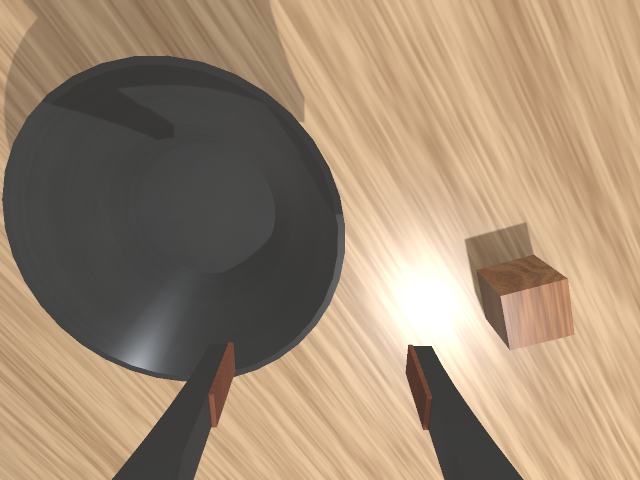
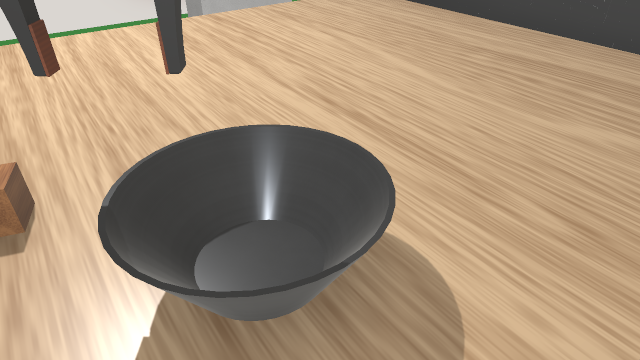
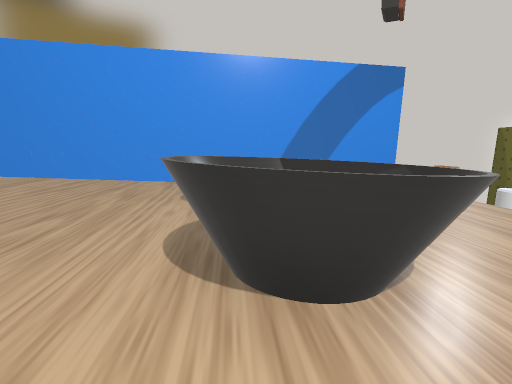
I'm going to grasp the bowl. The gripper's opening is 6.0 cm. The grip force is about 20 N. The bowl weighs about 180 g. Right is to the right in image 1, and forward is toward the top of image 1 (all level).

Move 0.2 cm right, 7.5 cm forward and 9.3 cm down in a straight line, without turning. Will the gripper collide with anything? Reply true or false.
true
